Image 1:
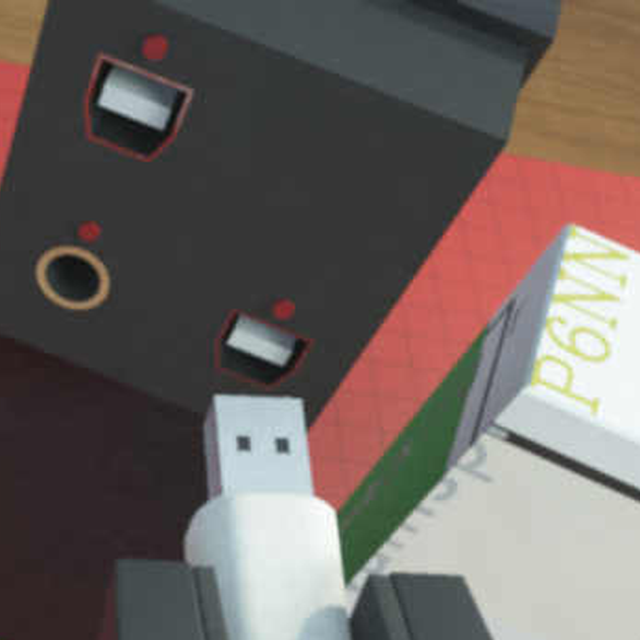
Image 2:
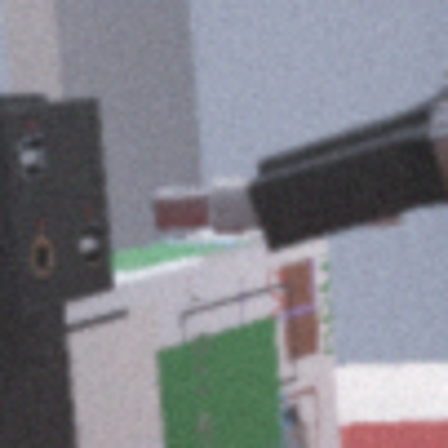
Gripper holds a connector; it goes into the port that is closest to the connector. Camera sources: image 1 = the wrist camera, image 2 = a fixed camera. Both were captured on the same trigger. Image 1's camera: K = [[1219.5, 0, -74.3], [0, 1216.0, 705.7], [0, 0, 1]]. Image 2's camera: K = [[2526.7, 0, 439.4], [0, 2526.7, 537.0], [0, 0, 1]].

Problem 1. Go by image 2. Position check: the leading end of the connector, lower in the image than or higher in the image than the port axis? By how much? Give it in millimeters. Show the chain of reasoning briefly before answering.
Tip at (156, 210), port at (90, 244)
Gap along the axis ≈ 16.8 mm
Pushed straight in, it lands at (87, 211)
Its miss has a component of 32.6 px toward the top of the picture
Scale that way ≈ 4.66 px/mm
Offset = 32.6 / 4.66 = 7.0 mm
So: Higher, 7.0 mm

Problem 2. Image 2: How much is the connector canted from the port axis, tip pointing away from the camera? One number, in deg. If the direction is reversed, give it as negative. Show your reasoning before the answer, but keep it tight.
If it were straight, the connector would be seen about 63° from end-on
It's seen about 81° from end-on
Its back end leans 81 - 63 = 18° further from the camera, so its tip points nearer to the camera
So: -18

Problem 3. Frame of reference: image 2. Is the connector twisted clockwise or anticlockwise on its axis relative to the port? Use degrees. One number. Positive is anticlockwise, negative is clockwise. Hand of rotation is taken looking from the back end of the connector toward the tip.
7

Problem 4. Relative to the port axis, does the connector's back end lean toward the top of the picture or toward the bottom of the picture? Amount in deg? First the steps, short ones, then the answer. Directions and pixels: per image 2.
Tip at (156, 210)
10 mm back along its center line: (203, 208)
If it were straight, that would be at (198, 209)
The difference has a component of 1.1 px toward the top of the picture
At about 4.74 px/mm, that's 1.1 / 4.74 = 0.2 mm
Its back end leans asin(0.2 / 10) = 1° that way, so its tip points toward the bottom of the picture
So: Up, 1°

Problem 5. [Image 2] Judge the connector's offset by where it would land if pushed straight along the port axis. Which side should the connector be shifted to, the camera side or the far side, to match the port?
The far side, 0.9 mm.

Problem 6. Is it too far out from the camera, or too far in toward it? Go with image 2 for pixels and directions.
Too far in toward the camera, 0.9 mm.
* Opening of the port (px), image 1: (257, 352)
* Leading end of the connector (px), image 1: (247, 420)
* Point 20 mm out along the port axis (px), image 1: (213, 489)
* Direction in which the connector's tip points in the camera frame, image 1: [0.04, -0.90, 0.44]
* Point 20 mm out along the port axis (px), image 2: (173, 242)
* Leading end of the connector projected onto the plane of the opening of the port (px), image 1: (284, 303)
